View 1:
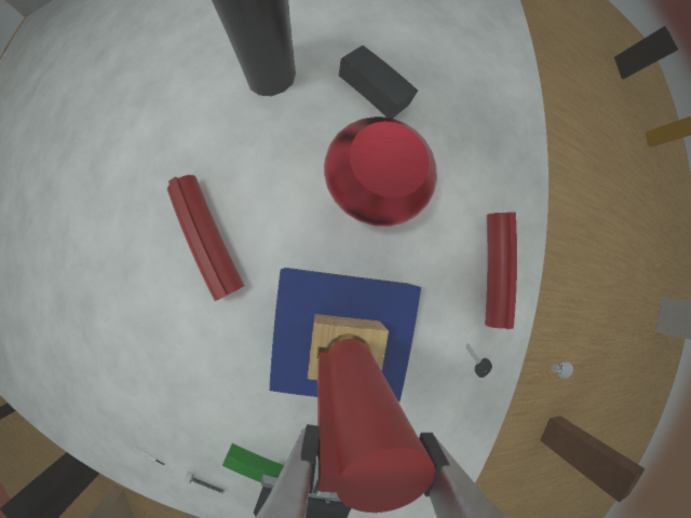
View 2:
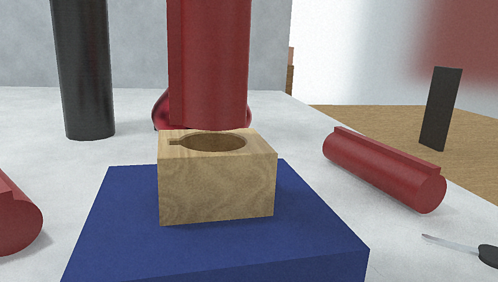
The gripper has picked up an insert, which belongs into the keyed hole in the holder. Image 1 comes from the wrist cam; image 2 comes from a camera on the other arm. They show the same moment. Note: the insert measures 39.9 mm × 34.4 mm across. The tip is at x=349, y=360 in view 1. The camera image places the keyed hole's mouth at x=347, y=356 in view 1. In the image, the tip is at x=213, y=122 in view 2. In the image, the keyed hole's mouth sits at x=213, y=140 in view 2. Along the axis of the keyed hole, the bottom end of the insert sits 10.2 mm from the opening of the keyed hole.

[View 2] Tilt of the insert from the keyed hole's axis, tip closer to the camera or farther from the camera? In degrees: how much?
0 degrees
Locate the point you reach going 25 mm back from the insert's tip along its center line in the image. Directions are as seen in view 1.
x=353, y=374
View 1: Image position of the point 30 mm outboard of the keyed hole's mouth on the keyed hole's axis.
x=352, y=371
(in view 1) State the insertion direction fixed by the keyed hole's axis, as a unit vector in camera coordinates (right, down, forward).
[-0.09, -0.01, 1.00]
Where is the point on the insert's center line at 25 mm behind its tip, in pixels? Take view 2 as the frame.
x=214, y=74
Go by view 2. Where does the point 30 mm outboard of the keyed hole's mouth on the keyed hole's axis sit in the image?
x=214, y=84
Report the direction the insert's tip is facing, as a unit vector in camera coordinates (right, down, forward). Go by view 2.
[-0.05, 0.96, 0.29]
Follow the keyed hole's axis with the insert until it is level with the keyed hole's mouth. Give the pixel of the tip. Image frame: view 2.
x=213, y=140
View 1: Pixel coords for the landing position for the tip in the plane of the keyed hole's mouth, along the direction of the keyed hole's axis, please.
x=347, y=356
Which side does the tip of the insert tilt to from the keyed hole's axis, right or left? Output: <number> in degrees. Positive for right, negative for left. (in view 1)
0
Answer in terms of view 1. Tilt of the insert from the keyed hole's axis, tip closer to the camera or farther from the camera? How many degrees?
0 degrees
